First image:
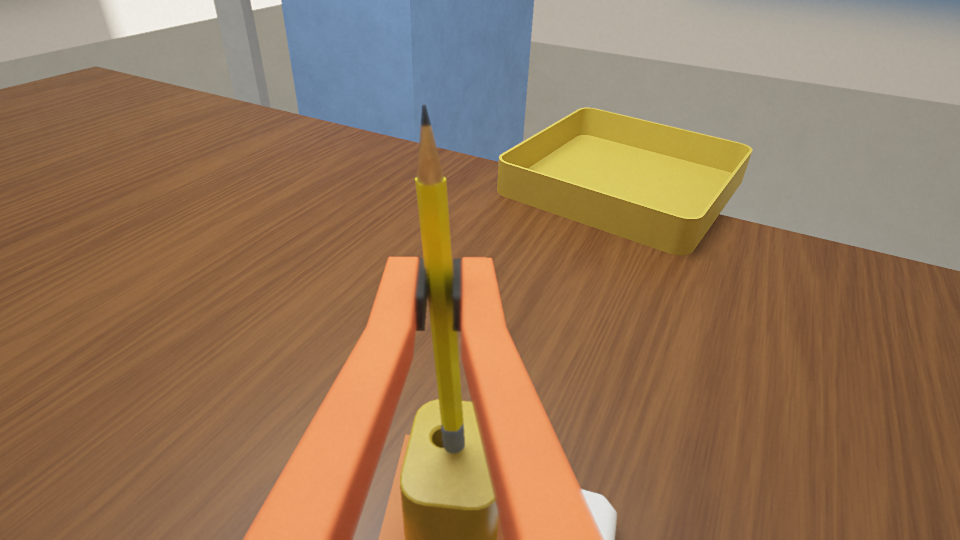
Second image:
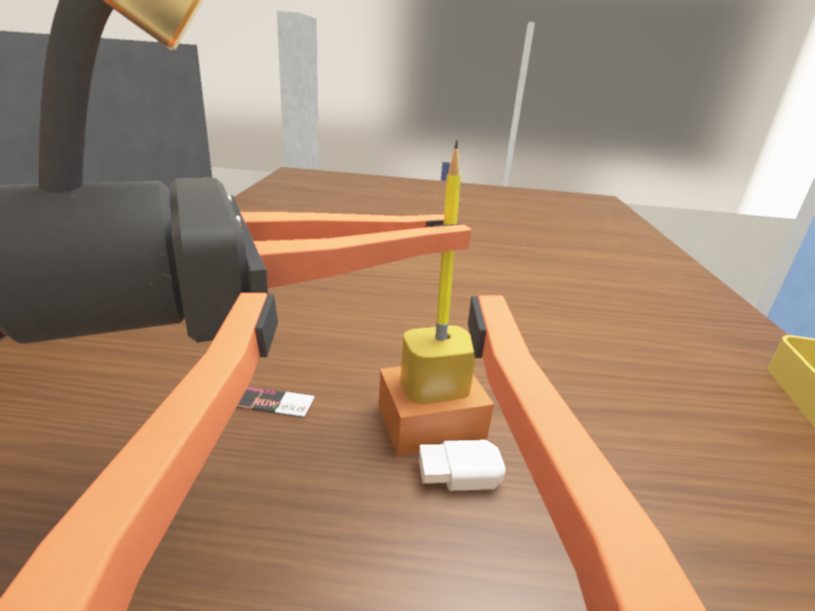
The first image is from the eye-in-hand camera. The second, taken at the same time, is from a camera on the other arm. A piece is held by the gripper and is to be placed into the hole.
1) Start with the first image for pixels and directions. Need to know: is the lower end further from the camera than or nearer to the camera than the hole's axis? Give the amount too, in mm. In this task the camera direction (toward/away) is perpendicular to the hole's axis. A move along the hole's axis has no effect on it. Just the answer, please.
Nearer, 4.4 mm

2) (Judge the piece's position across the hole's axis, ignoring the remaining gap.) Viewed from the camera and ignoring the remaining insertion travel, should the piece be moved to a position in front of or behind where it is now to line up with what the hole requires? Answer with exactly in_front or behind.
behind
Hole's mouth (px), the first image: [443, 436]
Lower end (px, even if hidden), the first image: [454, 446]
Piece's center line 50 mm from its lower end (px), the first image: [444, 338]
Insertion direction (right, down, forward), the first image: [-0.03, 0.82, 0.57]
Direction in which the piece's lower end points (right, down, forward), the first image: [0.03, 0.82, 0.58]
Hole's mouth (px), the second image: [444, 335]
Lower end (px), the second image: [440, 339]
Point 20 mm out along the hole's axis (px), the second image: [447, 307]
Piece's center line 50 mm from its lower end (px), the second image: [446, 263]
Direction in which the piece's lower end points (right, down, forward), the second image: [-0.04, 0.91, 0.41]
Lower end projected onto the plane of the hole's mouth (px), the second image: [440, 339]
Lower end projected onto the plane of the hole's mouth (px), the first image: [454, 446]

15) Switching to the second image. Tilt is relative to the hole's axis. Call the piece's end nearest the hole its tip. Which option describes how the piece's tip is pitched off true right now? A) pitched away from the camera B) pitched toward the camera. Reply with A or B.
B

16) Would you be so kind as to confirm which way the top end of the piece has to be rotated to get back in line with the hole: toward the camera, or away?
Toward
